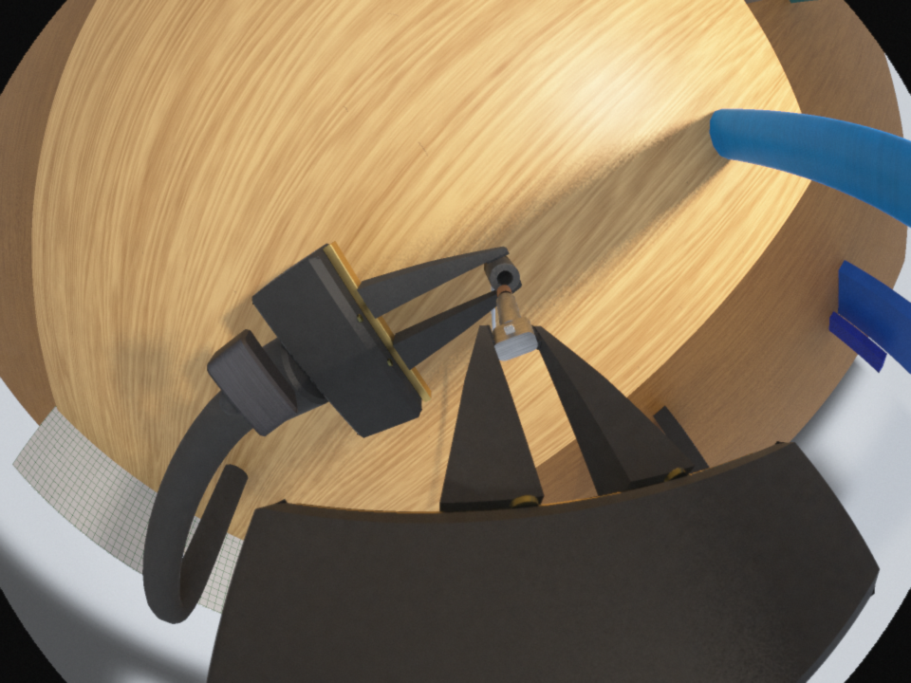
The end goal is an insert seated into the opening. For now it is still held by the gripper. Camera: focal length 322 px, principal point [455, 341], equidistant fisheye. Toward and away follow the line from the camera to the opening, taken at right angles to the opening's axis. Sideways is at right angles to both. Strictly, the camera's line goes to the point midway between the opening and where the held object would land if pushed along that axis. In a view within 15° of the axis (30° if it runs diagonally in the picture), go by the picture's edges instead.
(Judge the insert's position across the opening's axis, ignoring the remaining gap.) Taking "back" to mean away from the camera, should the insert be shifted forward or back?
forward
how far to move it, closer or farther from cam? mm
closer, 5 mm
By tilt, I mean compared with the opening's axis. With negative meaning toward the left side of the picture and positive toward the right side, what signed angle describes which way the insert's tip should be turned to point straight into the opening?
-5°
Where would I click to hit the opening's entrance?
[504, 278]
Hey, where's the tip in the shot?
[504, 291]
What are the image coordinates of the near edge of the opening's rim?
[501, 272]
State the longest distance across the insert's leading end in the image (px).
14 px
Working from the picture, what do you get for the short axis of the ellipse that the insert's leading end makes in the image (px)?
13 px
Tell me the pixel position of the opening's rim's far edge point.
[508, 284]
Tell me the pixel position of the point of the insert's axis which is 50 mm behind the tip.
[513, 334]
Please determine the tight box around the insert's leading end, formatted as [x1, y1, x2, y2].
[497, 285, 510, 297]
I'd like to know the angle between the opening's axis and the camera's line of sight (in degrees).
22°
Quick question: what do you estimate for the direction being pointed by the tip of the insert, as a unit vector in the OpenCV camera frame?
[0.06, -0.50, 0.86]
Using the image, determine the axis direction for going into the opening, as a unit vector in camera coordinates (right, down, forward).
[-0.05, -0.50, 0.87]
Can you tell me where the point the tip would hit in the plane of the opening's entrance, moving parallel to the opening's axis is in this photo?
[502, 289]
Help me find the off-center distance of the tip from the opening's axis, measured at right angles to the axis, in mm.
6 mm
